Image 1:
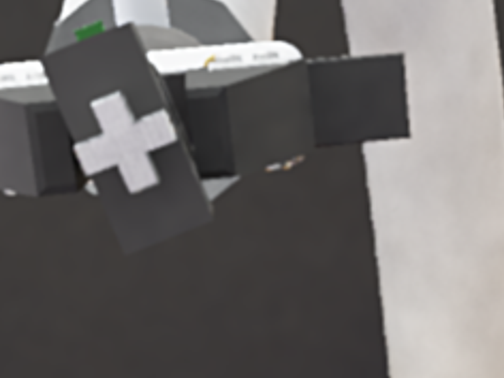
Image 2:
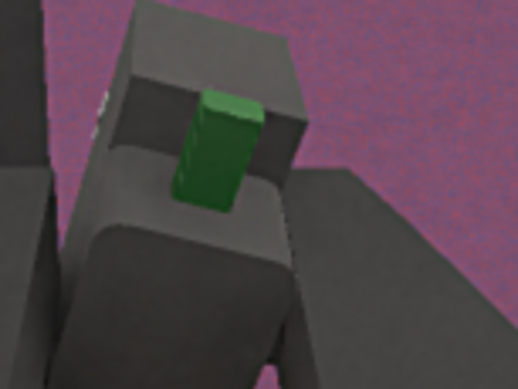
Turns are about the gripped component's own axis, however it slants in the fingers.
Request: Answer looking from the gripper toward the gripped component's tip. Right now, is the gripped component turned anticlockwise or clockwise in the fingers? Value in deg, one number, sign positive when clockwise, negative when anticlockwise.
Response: 16
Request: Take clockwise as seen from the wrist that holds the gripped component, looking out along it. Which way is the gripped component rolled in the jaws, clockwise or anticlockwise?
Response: clockwise
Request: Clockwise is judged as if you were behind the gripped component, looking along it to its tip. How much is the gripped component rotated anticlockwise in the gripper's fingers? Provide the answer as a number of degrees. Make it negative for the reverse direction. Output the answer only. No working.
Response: -16
